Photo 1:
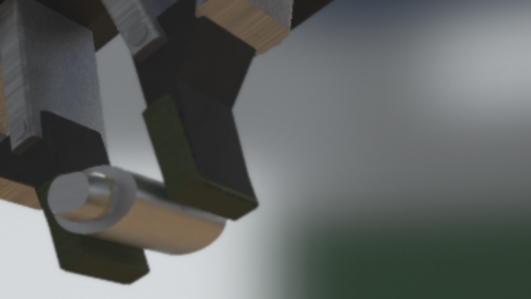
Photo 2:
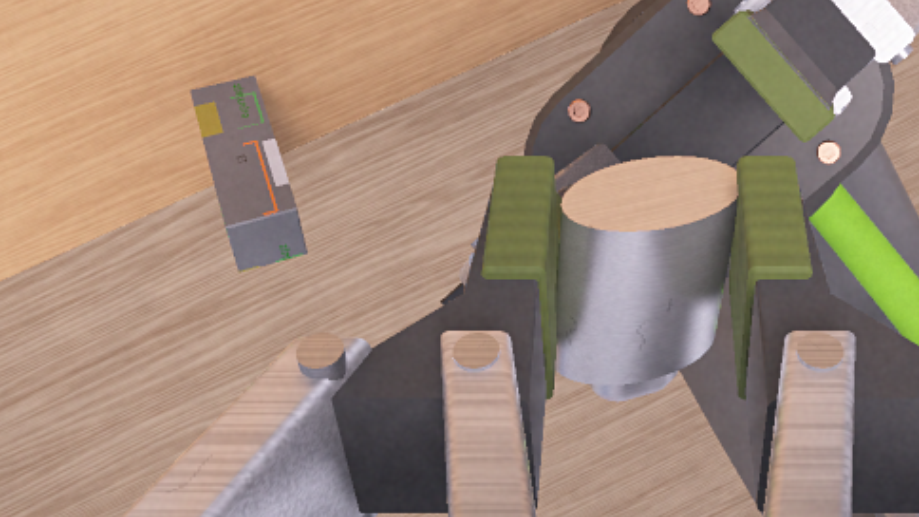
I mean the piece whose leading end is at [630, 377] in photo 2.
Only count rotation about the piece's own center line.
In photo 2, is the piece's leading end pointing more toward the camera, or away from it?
Away
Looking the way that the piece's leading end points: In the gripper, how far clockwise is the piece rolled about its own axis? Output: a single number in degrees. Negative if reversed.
-24
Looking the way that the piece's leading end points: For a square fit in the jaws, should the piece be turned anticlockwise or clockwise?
Clockwise
